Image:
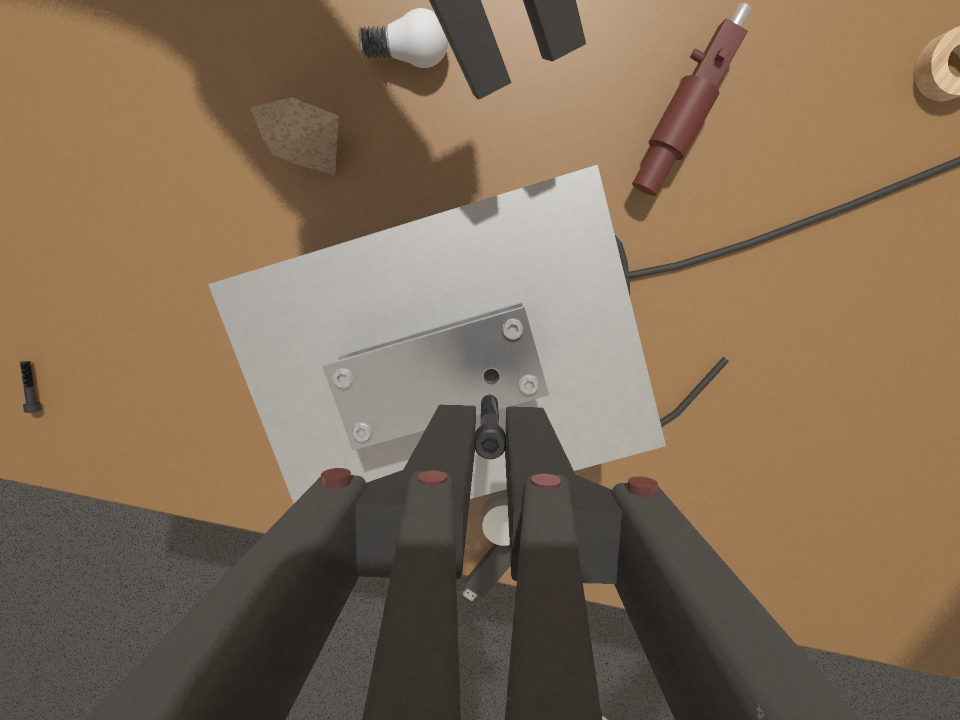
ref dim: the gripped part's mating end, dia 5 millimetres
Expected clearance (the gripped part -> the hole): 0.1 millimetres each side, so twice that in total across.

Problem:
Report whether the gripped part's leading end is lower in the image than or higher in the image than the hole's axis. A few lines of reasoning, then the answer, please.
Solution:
Tip at [489, 402], hole at [491, 377]
Gap along the axis ≈ 21.4 mm
Pushed straight in, it lands at [490, 384]
Its miss has a component of 8.0 px toward the bottom of the picture
Scale that way ≈ 2.97 px/mm
Offset = 8.0 / 2.97 = 2.7 mm
So: Lower
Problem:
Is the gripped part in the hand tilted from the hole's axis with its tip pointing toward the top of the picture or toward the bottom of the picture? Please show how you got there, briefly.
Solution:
Tip at [489, 402]
20 mm back along its center line: [489, 430]
If it were straight, that would be at [488, 423]
The difference has a component of 6.9 px toward the bottom of the picture
At about 3.78 px/mm, that's 6.9 / 3.78 = 1.8 mm
Its back end leans asin(1.8 / 20) = 5° that way, so its tip points toward the top of the picture
So: Up
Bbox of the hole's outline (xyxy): [483, 369, 499, 384]
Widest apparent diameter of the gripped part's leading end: 17 px
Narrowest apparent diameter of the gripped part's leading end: 15 px
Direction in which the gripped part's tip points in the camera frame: [-0.01, -0.28, 0.96]
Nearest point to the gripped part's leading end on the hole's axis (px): [490, 393]
